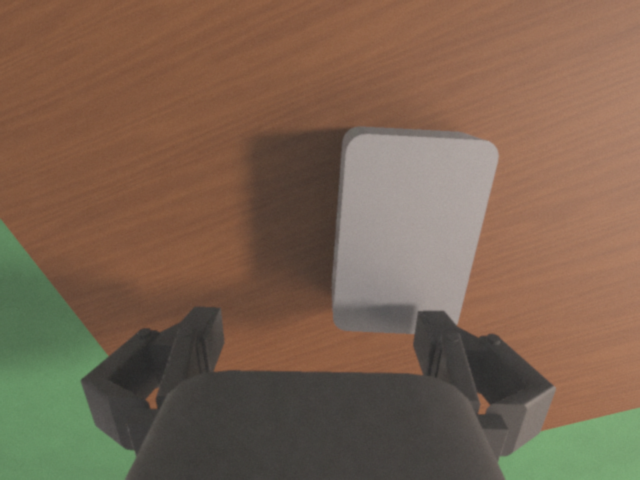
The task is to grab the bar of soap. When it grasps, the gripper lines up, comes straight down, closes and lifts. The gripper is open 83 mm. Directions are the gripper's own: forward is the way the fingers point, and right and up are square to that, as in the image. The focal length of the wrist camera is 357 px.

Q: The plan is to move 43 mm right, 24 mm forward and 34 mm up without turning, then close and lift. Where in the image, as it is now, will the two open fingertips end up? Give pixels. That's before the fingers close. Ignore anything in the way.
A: [323, 232] and [506, 235]

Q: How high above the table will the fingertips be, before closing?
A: 8 mm

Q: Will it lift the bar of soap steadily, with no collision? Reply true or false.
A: true

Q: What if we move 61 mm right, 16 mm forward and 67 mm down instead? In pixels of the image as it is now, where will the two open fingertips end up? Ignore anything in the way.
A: [353, 409] and [504, 411]

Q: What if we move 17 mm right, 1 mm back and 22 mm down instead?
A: [265, 366] and [448, 369]

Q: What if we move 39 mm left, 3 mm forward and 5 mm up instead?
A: [135, 310] and [325, 313]

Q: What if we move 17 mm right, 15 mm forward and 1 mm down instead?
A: [267, 308] and [442, 311]

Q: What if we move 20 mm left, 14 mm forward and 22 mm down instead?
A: [194, 343] and [363, 346]
